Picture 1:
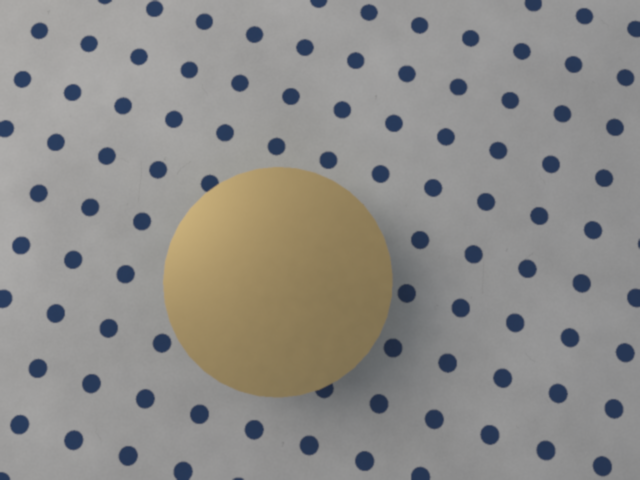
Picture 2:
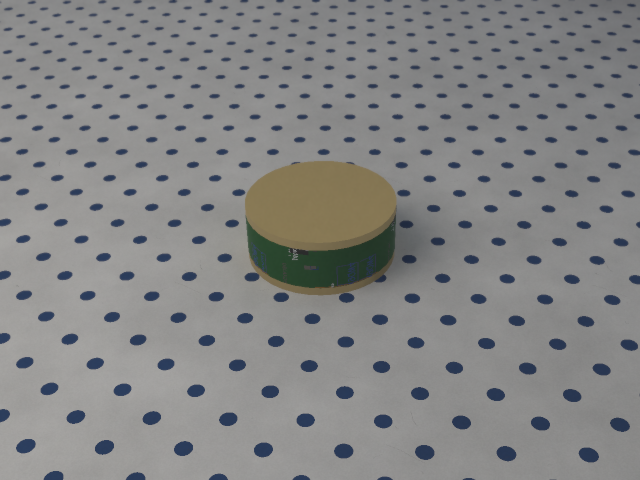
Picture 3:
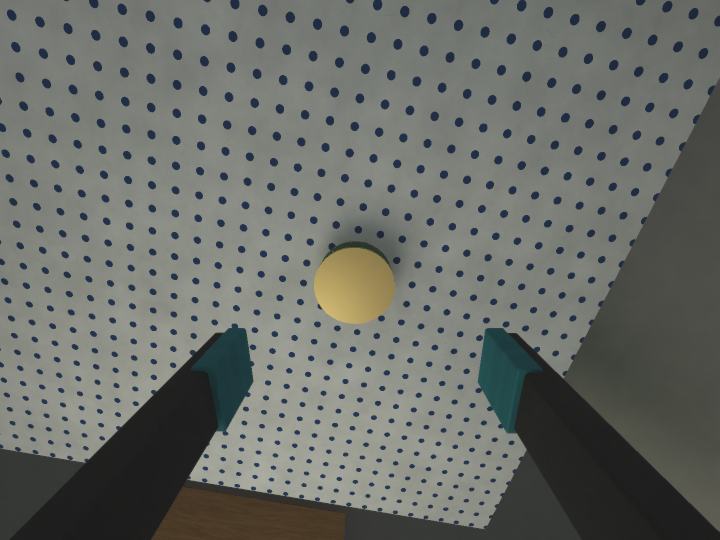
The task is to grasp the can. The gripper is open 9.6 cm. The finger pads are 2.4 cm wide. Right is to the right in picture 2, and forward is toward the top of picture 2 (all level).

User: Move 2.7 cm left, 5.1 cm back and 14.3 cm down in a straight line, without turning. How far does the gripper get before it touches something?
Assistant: All the way
